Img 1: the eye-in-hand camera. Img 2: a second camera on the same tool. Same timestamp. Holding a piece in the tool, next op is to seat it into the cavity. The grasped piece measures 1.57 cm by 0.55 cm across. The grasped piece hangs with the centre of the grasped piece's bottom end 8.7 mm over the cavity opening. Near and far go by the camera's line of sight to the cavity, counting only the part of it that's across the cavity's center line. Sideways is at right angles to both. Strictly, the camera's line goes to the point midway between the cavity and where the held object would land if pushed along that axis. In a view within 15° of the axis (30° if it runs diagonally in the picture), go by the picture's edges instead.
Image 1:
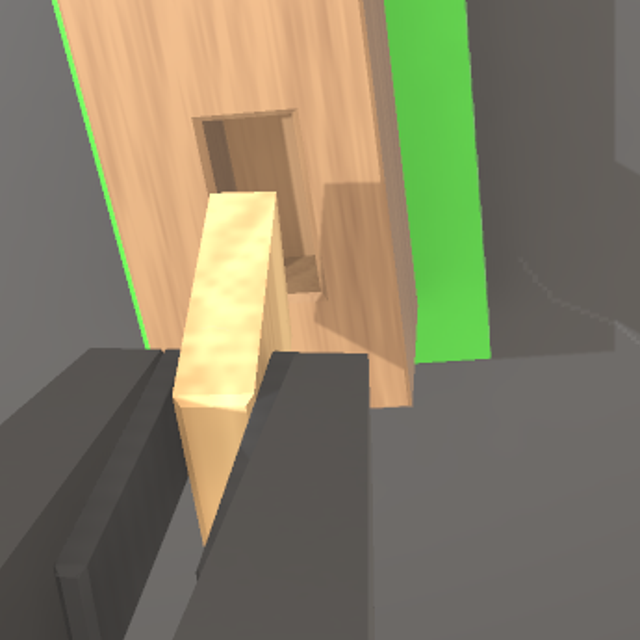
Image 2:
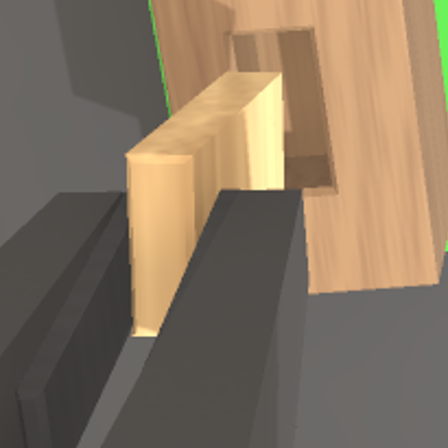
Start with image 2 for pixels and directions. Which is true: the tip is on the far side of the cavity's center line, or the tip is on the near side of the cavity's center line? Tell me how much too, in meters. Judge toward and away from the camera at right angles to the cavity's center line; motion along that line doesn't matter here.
Near side, 0.0005 m

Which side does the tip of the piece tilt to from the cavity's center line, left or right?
Right

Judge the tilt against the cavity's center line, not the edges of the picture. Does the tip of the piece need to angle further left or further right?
Further left

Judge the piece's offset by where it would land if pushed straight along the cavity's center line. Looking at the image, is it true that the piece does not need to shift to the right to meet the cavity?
No

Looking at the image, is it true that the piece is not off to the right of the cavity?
Yes

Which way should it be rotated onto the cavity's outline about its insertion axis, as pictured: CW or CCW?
CCW

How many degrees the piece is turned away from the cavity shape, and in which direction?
5° clockwise

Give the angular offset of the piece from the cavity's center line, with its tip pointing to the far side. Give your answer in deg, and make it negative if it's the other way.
6

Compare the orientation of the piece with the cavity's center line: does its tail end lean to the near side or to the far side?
Near side
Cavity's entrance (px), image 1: (263, 213)
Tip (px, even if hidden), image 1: (253, 264)
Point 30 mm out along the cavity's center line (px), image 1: (205, 395)
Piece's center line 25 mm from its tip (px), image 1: (227, 471)
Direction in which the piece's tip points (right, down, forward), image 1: [-0.02, -0.67, 0.74]
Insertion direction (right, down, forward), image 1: [0.04, -0.56, 0.83]
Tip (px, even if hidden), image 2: (258, 146)
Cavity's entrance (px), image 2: (281, 115)
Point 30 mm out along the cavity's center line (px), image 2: (201, 267)
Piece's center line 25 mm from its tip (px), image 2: (164, 244)
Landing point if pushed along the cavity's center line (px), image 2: (277, 108)
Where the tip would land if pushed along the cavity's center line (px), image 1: (267, 220)

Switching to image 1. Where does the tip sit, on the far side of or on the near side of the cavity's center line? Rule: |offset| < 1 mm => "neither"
neither
